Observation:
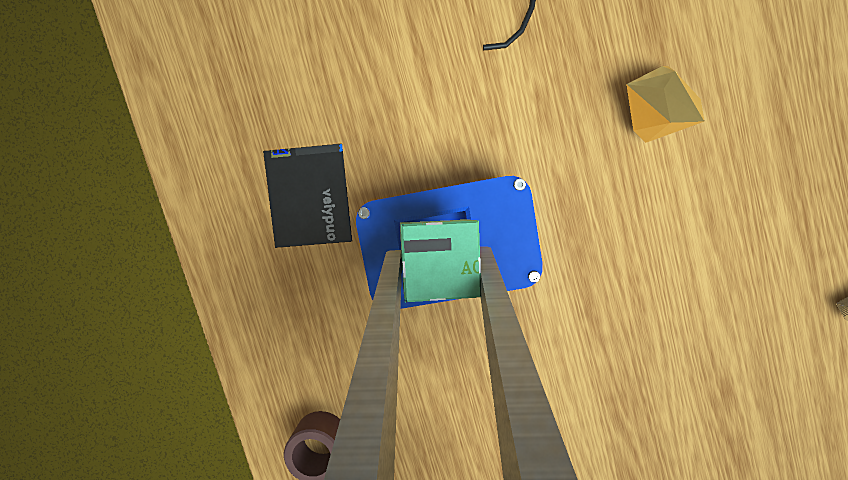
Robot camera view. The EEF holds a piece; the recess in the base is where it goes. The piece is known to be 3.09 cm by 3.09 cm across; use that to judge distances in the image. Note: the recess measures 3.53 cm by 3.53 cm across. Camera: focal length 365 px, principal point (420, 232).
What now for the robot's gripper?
Swing the piece's back end 7° to the left and 3° toward the bottom of the picture, pivoting on its leading end. Twist it 8° anticlockwise, as seen from its back end. Shift the piece 0.0016 m to the right. Then slide it straight in.

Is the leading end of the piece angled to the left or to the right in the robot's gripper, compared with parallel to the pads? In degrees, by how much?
left, 7°

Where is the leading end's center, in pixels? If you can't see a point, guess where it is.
(434, 254)

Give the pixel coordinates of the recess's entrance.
(437, 250)

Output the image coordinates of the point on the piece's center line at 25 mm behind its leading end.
(441, 261)

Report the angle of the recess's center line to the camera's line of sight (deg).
8°

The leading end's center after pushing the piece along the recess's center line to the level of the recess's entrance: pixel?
(434, 248)

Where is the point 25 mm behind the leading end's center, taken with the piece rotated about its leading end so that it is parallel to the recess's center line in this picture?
(434, 263)

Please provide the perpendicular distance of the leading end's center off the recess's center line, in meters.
0.0019 m
